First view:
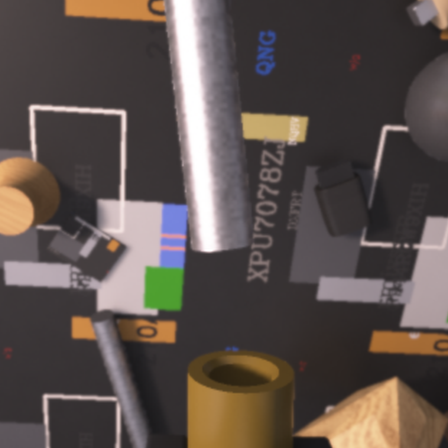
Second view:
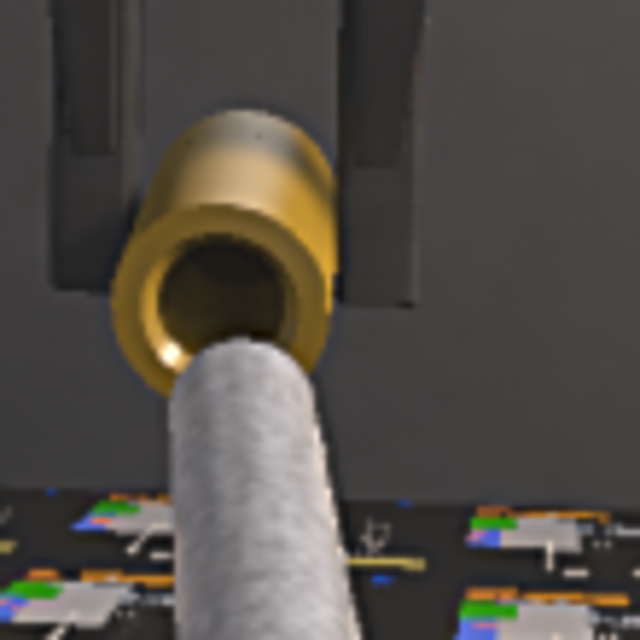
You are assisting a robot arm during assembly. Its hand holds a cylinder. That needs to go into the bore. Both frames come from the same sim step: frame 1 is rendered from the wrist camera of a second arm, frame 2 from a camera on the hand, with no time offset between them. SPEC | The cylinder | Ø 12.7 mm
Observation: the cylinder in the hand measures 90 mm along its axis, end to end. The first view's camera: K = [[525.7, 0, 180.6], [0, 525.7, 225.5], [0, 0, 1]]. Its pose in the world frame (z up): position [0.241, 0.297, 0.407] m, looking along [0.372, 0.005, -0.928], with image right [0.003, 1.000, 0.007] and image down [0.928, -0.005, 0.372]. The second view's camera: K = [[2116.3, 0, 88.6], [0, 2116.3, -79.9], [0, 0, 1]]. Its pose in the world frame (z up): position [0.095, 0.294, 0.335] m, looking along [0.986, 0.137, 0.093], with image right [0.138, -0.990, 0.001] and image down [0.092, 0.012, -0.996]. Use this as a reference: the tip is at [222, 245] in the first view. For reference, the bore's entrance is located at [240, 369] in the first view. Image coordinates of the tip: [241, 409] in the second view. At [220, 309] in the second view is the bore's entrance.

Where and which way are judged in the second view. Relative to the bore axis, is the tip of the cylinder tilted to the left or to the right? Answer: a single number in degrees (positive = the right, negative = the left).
-6.4

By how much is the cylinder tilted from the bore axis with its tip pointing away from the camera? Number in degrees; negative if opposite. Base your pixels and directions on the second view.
-0.5
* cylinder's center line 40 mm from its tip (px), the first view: [201, 41]
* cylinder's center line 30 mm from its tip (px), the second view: [259, 573]
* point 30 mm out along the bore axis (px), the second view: [194, 424]
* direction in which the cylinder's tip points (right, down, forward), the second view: [0.02, -0.18, 0.98]
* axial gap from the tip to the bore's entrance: 26.3 mm
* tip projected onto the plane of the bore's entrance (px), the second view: [258, 309]
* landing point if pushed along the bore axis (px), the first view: [222, 369]

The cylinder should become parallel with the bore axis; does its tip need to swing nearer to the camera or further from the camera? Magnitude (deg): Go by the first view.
further, 1.1°

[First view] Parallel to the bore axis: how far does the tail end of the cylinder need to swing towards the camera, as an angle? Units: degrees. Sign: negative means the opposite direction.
1.1
